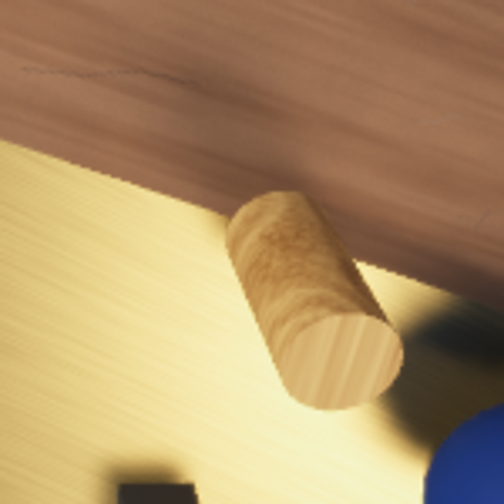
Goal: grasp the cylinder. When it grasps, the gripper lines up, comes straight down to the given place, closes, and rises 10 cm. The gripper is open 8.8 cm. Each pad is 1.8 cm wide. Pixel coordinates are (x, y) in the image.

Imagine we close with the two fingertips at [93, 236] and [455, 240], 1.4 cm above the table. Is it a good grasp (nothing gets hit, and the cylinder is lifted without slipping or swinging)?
Yes.
